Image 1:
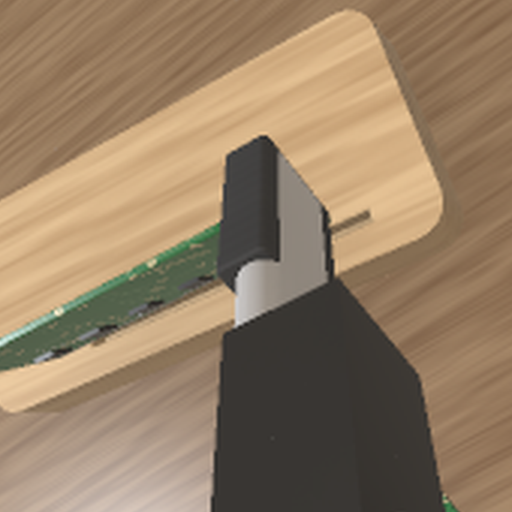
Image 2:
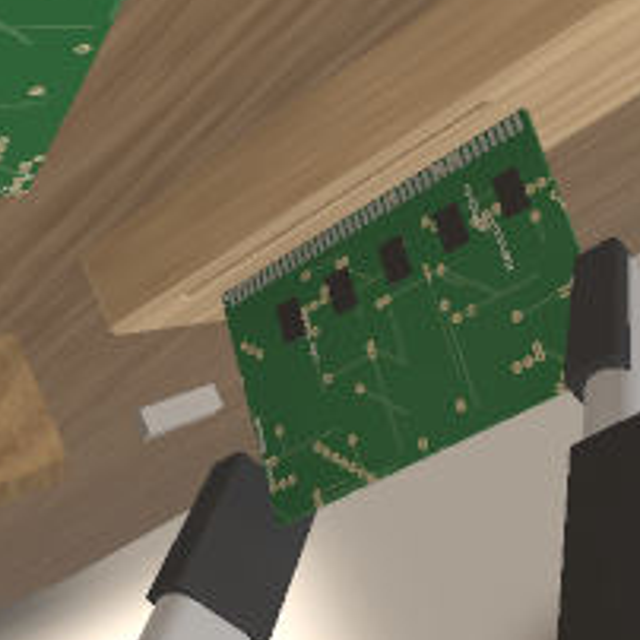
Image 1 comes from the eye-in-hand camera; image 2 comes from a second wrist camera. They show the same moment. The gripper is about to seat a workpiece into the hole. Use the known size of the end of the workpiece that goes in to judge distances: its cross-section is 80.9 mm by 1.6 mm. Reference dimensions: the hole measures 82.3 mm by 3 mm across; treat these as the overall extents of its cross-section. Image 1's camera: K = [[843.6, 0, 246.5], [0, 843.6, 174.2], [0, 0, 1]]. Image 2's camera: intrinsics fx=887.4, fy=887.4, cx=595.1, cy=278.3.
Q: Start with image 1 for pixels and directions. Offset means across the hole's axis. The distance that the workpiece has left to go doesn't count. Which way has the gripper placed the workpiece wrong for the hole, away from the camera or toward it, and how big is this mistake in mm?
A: Away from the camera, 6 mm.

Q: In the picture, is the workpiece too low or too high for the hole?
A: It's too low in the picture.

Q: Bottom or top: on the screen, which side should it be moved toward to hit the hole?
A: top

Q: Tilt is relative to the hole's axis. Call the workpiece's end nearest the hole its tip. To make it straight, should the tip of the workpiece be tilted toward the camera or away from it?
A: The tip should be tilted 9° toward the camera.

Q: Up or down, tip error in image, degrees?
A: Up 9°

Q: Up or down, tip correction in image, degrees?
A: Down 9°

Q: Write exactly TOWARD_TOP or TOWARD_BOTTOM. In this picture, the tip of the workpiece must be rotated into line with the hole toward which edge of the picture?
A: TOWARD_BOTTOM

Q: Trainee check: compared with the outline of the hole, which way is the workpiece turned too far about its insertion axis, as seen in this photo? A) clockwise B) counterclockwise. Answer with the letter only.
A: B
